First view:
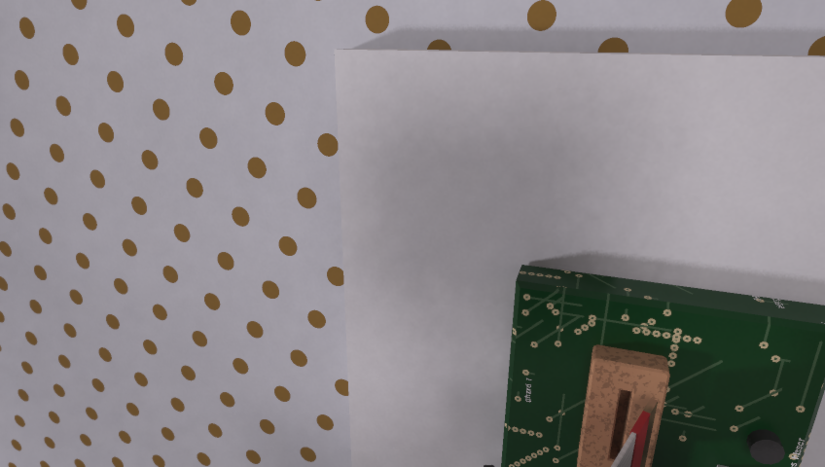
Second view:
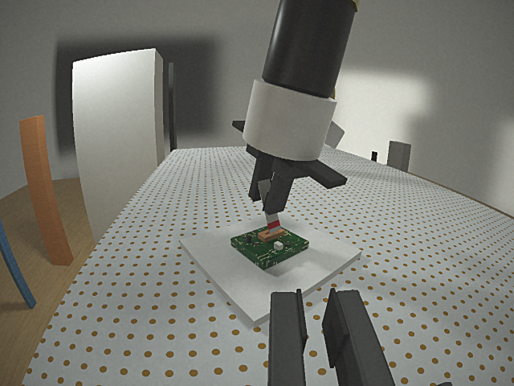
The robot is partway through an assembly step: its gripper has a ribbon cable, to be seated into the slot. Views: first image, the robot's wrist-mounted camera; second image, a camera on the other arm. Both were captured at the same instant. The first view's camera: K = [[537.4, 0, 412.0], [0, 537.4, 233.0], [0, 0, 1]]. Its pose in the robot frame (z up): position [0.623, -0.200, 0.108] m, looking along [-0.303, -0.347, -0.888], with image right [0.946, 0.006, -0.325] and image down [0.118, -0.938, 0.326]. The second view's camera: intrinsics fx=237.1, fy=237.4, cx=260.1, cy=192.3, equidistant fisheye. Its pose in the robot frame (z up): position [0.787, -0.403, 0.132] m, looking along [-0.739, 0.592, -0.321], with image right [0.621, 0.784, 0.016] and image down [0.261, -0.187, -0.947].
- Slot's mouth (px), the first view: x=620, y=427
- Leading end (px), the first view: x=647, y=433
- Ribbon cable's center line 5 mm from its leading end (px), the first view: x=638, y=450
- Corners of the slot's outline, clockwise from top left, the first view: x=620, y=390, x=632, y=392, x=620, y=462, x=609, y=459
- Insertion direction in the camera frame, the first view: [0.32, -0.33, 0.89]
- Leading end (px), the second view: x=275, y=231
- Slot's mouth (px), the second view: x=271, y=231
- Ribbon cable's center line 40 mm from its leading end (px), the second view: x=266, y=191
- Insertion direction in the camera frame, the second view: [-0.02, 0.95, 0.32]
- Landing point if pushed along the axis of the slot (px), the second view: x=275, y=232
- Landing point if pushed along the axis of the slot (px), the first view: x=647, y=426

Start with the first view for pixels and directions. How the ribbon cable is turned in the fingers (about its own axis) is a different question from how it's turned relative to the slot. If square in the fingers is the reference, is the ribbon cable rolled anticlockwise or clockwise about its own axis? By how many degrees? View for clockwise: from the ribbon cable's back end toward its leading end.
Anticlockwise, 1.5°

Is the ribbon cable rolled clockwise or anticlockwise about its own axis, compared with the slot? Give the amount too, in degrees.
0.0°

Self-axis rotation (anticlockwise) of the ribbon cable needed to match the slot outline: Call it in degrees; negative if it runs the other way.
0.0

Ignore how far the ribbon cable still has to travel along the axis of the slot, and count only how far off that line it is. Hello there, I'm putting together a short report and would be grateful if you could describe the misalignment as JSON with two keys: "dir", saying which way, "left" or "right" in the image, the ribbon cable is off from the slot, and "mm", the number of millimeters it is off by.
{"dir": "right", "mm": 4.4}

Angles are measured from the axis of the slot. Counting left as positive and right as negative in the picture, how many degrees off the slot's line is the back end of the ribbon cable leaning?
20.3°
